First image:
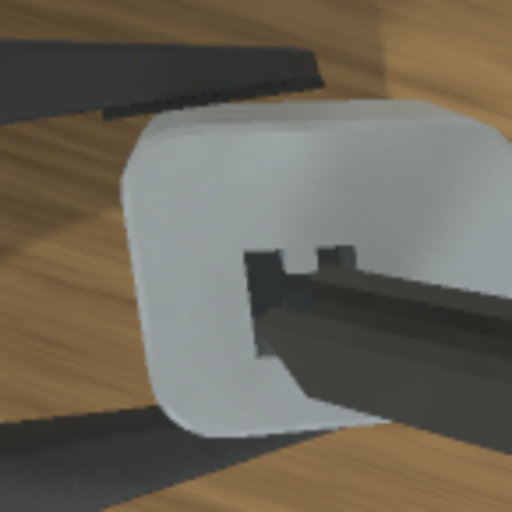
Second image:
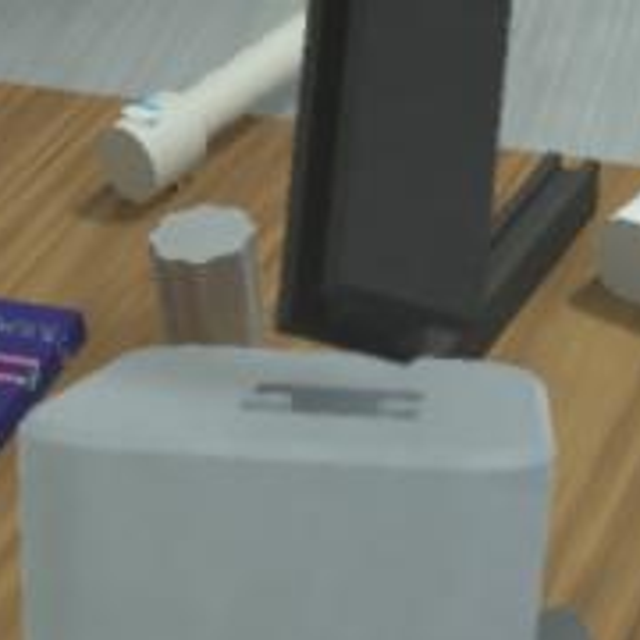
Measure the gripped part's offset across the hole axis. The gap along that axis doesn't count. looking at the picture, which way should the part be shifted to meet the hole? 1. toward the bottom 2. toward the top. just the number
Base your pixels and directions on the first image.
2
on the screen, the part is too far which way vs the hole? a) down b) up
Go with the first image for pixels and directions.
a
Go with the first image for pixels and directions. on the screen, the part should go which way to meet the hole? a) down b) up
b
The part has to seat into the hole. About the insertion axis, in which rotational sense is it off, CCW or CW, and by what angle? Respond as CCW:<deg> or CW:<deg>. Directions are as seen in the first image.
CCW:30
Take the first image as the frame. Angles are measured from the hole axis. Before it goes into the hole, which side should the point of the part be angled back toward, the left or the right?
It should be angled back toward the right.
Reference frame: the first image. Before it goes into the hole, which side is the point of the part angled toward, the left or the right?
It's angled toward the left.
